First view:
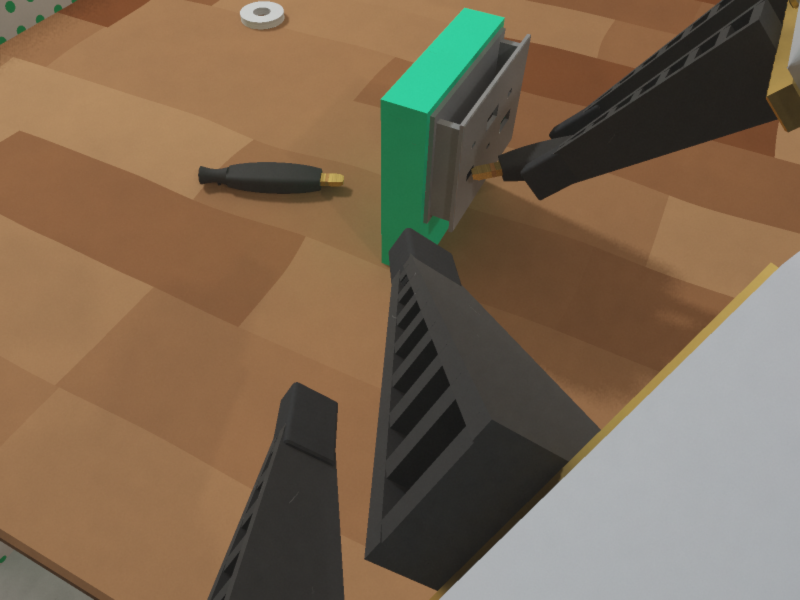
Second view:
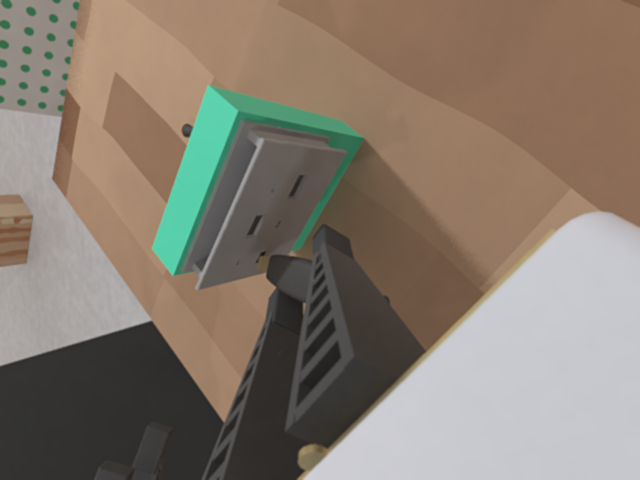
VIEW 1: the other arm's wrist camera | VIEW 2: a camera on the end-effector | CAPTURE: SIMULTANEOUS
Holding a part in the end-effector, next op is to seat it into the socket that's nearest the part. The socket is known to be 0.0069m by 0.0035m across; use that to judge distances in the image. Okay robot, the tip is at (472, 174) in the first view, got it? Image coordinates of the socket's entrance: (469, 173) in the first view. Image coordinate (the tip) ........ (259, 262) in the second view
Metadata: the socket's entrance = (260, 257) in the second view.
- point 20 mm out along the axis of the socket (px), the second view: (288, 287)
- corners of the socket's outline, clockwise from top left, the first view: (473, 164), (472, 171), (465, 181), (466, 174)
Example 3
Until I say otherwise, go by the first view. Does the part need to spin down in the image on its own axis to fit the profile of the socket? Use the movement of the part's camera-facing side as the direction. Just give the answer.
yes
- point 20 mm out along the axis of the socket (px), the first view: (519, 189)
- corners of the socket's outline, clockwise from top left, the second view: (261, 252), (266, 251), (260, 262), (255, 263)
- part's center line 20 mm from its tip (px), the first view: (524, 163)
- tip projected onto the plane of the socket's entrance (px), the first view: (468, 173)
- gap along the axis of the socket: 1.4 mm
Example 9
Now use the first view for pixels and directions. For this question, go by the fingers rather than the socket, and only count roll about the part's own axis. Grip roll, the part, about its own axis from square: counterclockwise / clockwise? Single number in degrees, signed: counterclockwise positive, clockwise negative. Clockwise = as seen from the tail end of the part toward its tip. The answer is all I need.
4
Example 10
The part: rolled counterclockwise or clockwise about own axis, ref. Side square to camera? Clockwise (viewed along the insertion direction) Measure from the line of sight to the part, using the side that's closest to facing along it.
counterclockwise
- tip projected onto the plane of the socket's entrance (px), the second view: (258, 260)
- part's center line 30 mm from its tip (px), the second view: (301, 278)
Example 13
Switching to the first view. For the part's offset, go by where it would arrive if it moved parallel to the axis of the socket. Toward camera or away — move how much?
1.8 mm away from the camera.
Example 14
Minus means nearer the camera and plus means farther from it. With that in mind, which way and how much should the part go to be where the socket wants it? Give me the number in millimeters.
+1.8 mm
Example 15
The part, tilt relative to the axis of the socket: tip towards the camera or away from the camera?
towards
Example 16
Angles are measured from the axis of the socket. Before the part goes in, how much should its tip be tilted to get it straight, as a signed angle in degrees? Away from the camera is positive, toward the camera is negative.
+16°
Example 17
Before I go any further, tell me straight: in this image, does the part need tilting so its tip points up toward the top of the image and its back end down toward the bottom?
Yes
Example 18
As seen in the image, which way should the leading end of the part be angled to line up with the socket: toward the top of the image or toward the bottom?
top
